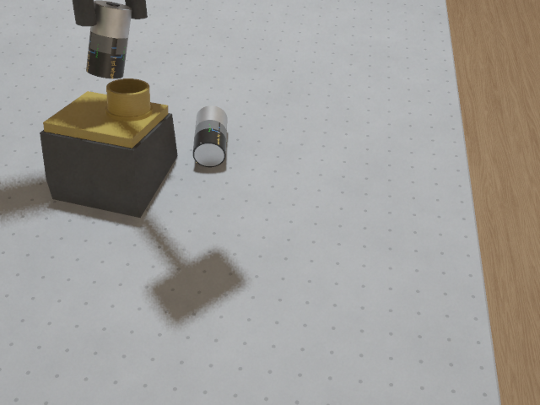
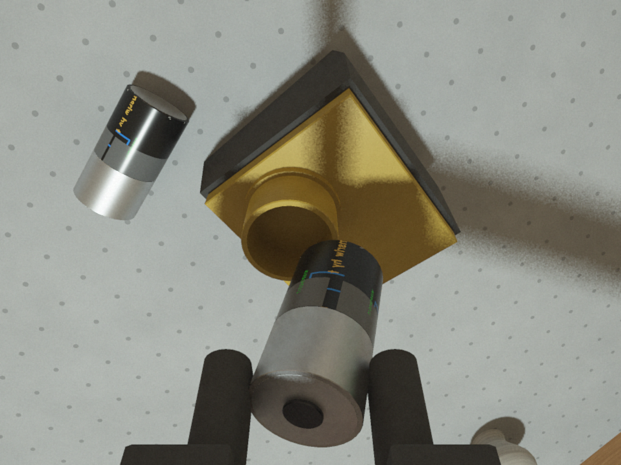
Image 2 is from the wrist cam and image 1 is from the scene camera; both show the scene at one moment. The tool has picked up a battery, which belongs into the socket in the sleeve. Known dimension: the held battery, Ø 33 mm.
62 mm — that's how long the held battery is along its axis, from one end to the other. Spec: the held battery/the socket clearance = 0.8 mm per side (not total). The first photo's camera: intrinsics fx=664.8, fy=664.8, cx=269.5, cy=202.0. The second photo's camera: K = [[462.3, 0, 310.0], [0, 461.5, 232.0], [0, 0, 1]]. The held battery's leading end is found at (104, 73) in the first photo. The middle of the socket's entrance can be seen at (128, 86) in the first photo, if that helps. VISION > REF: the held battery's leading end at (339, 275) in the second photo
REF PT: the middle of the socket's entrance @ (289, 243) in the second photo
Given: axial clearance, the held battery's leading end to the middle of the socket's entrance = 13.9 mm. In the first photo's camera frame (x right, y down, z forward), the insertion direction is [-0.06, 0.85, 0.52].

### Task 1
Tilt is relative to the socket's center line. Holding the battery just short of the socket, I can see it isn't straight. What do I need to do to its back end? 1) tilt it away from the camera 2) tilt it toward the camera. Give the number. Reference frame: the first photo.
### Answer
2
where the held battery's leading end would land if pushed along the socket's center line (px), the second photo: (338, 254)
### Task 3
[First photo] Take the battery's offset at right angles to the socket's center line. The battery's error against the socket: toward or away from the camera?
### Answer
Toward
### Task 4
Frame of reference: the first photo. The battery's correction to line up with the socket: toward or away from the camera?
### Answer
Away
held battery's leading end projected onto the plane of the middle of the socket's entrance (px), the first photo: (105, 88)
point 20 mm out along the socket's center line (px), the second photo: (287, 273)
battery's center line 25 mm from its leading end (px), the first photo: (108, 46)
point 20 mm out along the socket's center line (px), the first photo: (126, 65)
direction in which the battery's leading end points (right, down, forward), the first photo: [-0.21, 0.90, 0.39]
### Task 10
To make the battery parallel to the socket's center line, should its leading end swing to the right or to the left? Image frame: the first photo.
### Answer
right
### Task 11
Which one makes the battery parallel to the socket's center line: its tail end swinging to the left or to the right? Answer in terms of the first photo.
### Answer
left
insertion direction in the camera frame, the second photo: [0.01, -0.54, 0.84]
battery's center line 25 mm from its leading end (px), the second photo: (327, 320)
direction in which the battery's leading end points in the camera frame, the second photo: [0.21, -0.54, 0.81]
